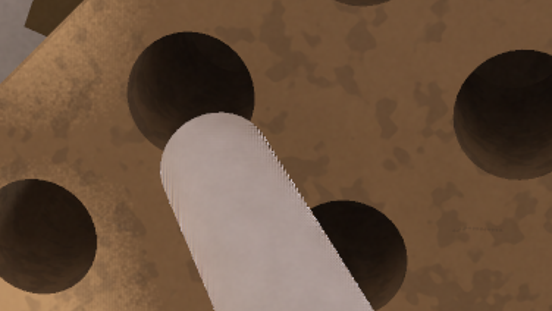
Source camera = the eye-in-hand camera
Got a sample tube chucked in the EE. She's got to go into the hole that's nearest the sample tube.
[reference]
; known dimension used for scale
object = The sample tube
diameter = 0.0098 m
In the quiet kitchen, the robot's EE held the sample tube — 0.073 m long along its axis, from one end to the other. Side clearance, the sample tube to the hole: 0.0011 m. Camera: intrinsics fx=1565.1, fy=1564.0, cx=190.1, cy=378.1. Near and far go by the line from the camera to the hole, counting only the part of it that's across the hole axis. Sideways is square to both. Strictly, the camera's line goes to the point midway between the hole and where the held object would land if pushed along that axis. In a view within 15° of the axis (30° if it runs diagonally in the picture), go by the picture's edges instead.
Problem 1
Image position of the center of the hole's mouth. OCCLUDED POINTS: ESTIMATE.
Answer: (190, 96)
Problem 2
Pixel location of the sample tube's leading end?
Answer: (214, 163)
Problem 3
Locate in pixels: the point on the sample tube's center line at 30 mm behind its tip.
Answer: (289, 307)
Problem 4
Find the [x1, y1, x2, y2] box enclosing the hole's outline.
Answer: [127, 31, 254, 158]
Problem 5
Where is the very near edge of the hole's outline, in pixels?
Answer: (222, 41)
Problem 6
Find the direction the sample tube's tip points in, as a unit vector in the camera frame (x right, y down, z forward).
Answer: [-0.16, -0.46, 0.87]
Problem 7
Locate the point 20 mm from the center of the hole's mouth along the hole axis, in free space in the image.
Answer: (148, 160)
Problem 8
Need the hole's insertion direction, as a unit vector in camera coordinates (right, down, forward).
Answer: [0.17, -0.42, 0.89]
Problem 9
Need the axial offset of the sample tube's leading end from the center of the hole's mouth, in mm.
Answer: 10.0 mm
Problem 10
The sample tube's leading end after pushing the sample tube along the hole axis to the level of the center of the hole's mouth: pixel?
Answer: (231, 131)
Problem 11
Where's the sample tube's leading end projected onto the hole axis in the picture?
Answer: (170, 126)
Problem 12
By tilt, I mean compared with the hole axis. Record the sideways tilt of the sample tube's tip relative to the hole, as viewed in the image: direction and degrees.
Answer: Left, 17.9°
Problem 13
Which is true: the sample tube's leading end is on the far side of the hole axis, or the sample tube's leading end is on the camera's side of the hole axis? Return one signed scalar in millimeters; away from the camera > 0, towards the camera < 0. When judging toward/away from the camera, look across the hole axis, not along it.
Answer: 0.8
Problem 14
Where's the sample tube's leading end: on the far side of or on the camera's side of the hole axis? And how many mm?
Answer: far side, 0.8 mm
